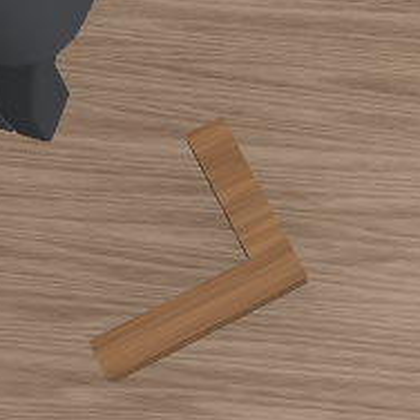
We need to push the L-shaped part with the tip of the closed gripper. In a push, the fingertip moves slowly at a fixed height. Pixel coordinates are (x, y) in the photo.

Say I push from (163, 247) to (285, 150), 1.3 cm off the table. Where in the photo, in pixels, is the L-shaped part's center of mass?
(215, 262)

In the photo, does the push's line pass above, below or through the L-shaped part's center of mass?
Above it

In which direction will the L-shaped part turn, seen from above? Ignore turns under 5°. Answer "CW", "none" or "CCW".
CW
